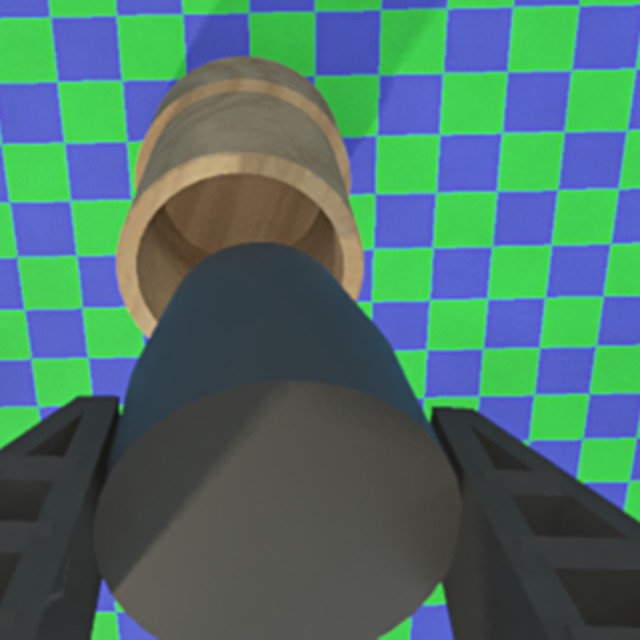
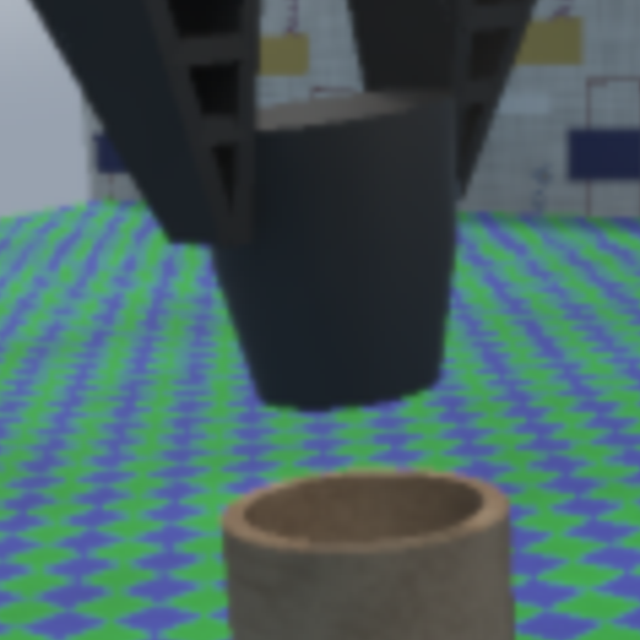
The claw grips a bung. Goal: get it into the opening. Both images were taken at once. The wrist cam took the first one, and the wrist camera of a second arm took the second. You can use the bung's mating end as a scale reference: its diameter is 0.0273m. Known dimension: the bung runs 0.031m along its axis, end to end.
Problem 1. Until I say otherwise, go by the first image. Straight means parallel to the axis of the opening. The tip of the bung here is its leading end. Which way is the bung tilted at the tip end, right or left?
Left
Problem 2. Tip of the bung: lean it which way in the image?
Right
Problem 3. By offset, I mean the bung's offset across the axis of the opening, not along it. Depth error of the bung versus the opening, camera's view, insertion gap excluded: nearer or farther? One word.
nearer
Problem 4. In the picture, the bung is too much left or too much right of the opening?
Too much right
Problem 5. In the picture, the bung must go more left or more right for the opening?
More left
